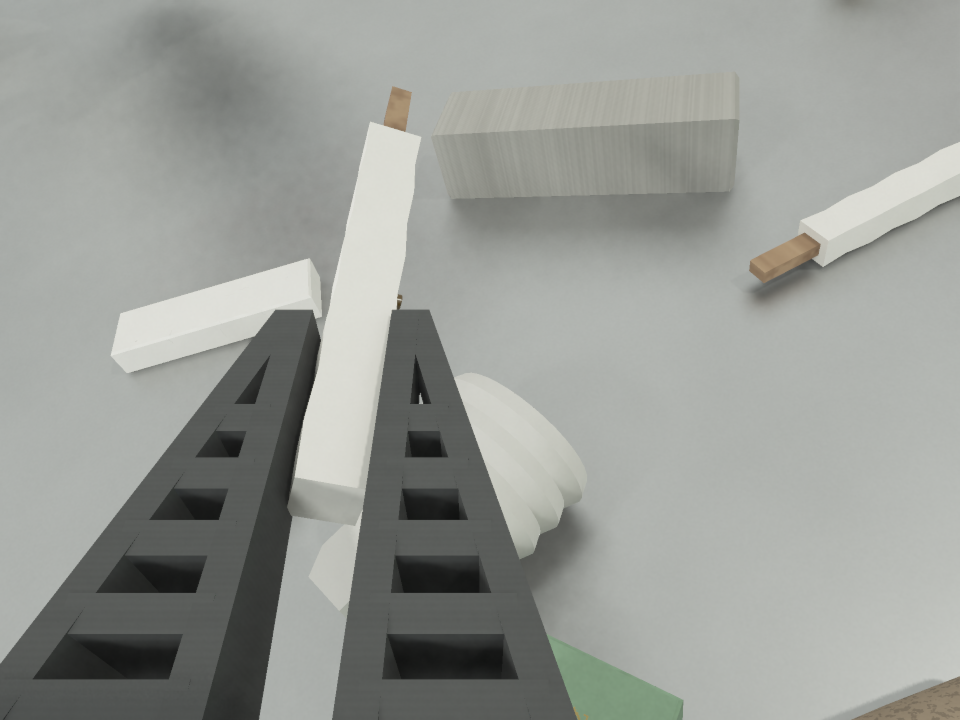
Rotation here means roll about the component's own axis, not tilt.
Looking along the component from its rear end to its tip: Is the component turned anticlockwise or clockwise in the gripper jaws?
Clockwise
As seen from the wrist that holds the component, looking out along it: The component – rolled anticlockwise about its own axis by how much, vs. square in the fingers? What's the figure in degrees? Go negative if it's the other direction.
-19
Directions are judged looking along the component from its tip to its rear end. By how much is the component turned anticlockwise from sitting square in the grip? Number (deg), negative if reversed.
19
